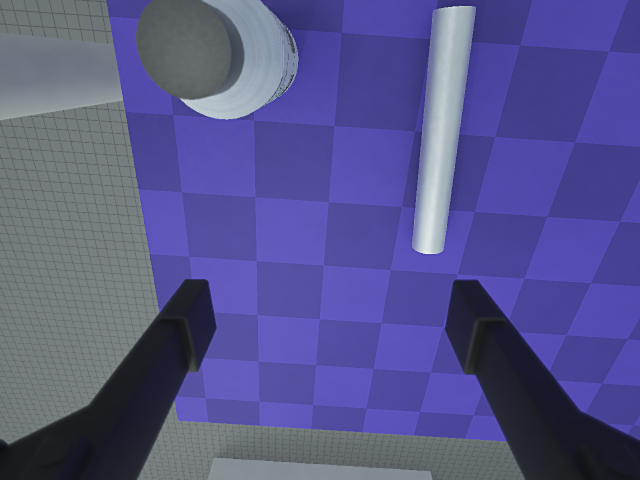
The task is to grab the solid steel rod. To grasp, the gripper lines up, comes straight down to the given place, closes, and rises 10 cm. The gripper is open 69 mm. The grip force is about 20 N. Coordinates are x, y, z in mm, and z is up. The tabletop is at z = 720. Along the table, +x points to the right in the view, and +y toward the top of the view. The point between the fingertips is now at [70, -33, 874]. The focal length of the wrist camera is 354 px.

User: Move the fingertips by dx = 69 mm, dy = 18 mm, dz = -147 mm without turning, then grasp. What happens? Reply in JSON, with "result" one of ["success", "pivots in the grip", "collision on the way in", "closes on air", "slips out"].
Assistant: {"result": "success"}

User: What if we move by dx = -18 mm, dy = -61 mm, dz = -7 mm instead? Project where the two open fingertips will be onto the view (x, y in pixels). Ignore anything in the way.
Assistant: [193, 420] and [370, 422]

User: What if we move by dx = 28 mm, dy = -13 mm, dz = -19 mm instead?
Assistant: [312, 303] and [506, 304]

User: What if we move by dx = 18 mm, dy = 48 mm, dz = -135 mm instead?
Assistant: [301, 96] and [422, 95]

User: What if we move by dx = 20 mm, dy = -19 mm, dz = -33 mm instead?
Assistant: [292, 295] and [464, 295]
